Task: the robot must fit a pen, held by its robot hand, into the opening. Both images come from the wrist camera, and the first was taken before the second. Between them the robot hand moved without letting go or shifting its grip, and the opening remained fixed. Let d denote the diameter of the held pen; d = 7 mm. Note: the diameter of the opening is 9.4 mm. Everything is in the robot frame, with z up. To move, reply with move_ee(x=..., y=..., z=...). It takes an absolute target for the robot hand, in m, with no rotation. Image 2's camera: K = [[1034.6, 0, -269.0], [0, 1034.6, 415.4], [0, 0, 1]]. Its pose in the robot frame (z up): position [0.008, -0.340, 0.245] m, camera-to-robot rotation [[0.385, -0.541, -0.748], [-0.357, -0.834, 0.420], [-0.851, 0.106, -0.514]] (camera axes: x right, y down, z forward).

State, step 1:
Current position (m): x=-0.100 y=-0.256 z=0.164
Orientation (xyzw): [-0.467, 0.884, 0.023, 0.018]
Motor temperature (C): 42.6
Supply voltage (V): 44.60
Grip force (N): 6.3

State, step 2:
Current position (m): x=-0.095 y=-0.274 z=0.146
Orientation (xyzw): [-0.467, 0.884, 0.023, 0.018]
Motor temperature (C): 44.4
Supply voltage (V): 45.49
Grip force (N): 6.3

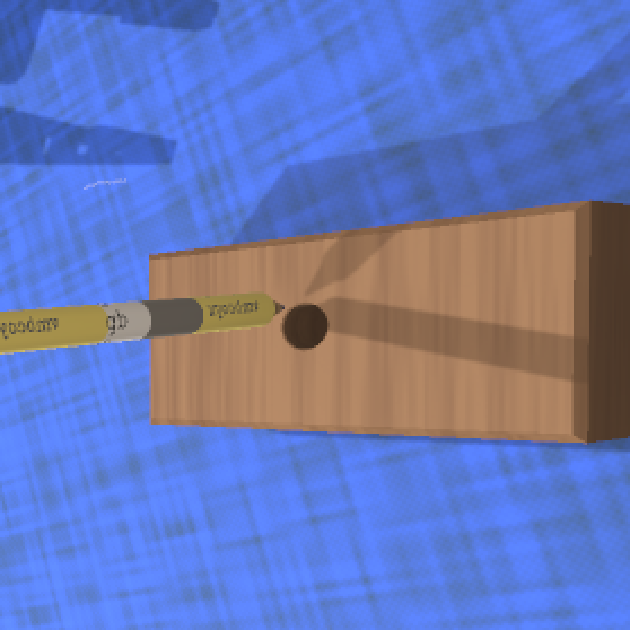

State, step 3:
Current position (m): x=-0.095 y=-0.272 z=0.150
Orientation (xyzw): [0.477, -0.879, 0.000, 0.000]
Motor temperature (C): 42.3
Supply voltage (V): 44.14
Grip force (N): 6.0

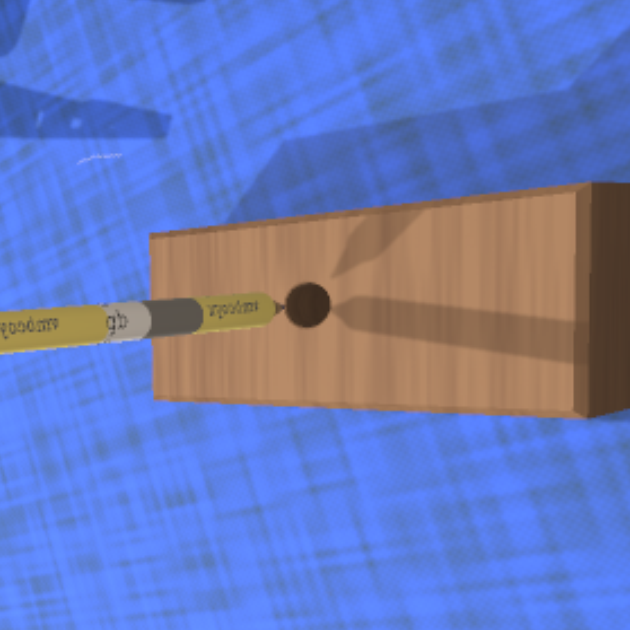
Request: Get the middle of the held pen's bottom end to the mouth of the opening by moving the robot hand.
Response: move_ee(x=-0.095, y=-0.272, z=0.142)
